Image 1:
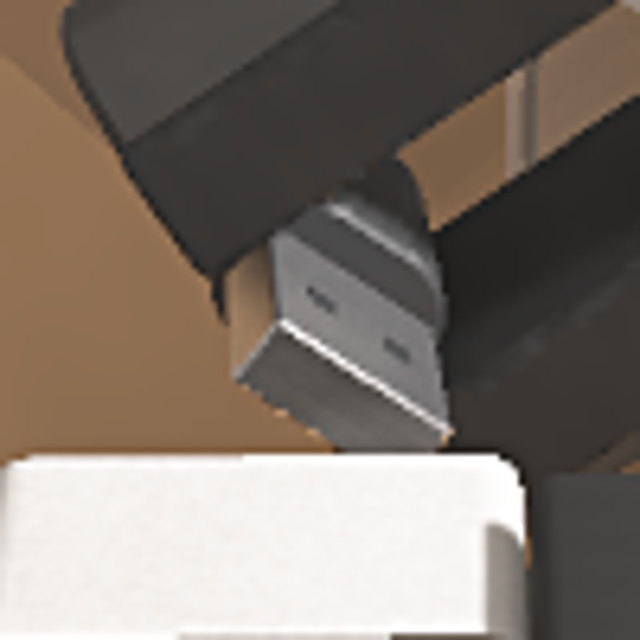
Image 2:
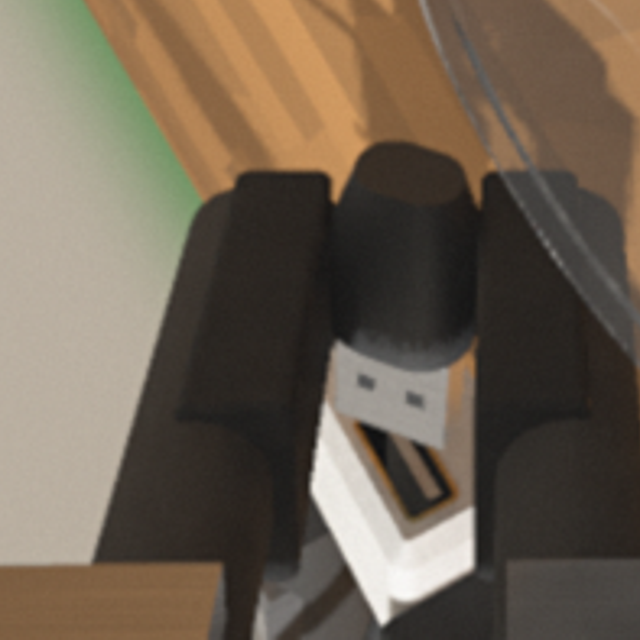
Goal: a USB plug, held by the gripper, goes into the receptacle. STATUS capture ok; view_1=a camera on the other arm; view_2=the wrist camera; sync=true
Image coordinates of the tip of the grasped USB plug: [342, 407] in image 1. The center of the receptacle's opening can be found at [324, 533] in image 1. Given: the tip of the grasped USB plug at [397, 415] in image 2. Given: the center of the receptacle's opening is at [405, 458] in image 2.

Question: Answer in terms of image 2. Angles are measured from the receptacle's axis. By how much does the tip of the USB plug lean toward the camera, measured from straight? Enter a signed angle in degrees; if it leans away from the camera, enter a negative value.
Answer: 6°
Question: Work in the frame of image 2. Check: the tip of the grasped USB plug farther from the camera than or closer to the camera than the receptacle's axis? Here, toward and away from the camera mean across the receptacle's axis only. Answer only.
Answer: closer
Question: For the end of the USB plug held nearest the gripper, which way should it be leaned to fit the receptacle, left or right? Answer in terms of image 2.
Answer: left
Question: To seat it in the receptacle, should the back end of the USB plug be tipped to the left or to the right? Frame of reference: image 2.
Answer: left
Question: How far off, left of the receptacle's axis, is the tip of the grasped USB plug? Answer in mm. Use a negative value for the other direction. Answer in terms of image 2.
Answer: +0.7
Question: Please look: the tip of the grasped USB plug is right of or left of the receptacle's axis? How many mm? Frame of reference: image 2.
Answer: left, 0.7 mm
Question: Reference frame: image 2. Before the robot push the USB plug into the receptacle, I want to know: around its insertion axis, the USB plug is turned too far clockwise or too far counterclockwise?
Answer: Too far counterclockwise
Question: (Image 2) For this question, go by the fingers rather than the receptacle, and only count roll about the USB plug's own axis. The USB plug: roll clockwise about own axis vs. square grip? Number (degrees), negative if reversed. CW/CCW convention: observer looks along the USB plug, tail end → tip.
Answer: +21
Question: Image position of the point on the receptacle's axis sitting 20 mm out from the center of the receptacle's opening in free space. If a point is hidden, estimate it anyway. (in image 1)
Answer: [328, 317]
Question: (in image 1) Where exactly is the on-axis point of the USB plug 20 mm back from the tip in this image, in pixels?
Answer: [321, 240]
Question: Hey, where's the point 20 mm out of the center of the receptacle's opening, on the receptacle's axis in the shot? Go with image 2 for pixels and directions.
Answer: [403, 335]
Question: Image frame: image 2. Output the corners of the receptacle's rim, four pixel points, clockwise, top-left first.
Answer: [355, 422], [399, 400], [456, 495], [411, 520]
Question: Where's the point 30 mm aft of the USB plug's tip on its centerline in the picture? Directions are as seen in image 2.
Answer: [409, 185]
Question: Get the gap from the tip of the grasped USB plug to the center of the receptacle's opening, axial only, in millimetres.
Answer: 9.3 mm
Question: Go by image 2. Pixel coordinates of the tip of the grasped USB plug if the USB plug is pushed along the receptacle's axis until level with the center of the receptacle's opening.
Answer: [398, 470]
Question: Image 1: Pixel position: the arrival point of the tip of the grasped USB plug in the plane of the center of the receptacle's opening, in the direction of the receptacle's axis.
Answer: [341, 513]
